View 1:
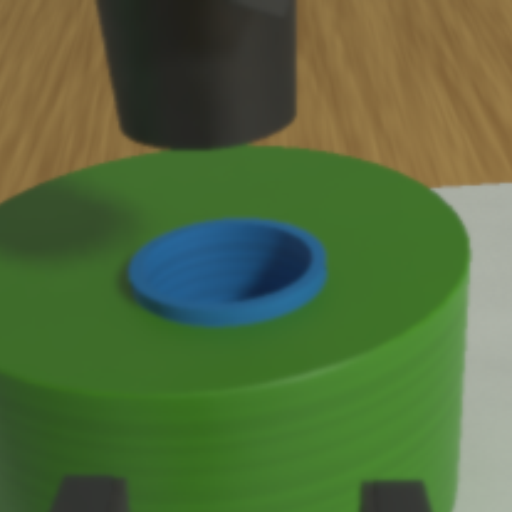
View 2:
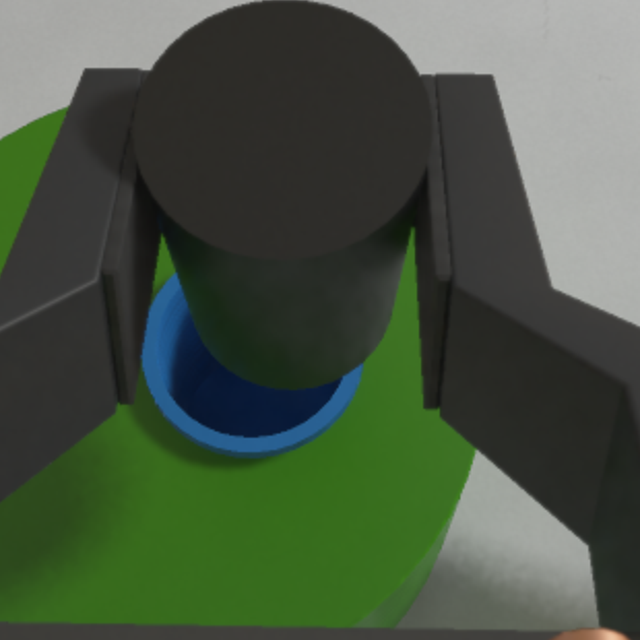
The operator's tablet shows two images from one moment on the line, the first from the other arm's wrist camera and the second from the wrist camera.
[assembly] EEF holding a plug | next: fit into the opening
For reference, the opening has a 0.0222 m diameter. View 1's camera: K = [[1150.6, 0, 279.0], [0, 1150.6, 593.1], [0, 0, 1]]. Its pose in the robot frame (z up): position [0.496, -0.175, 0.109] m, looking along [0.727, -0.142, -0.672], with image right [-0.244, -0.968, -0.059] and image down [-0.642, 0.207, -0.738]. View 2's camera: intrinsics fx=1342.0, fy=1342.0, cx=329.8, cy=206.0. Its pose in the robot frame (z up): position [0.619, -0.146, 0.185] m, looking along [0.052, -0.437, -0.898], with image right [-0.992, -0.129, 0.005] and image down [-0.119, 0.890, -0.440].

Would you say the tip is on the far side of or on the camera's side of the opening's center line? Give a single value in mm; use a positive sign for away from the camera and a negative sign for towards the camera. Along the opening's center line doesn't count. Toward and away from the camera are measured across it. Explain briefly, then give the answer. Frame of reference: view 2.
View 2: tip at (292, 291), opening at (253, 343)
View 1: tip at (208, 115), opening at (227, 261)
Let g be the gap along the axis, d the offset away from view 2's camera, and s the offset to the right in view 2
s ≈ 4.7 mm
In view 2 it looks 4.5 mm out along the axis: 0.35 g + 0.94 d - 0.04 s = 4.5
In view 1 it looks 16.1 mm out along the axis: 0.9 g + 0.17 d - 0.4 s = 16.1
Solving: g = 20.5 mm, d = -2.6 mm
=> -2.6

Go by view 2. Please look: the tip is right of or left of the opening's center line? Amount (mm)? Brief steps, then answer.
Tip at (292, 291), opening at (253, 343)
Gap along the axis ≈ 20.5 mm
Pushed straight in, it lands at (295, 360)
Its miss has a component of 40.9 px right
Scale that way ≈ 8.8 px/mm
Offset = 40.9 / 8.8 = 4.6 mm
=> right, 4.6 mm
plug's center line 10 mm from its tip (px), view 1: (198, 22)
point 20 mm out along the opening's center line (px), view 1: (212, 103)
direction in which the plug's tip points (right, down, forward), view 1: [0.06, 0.74, 0.67]
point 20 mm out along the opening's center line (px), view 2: (243, 274)
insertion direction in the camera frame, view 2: [-0.01, 0.44, 0.90]
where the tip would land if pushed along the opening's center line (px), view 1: (224, 281)
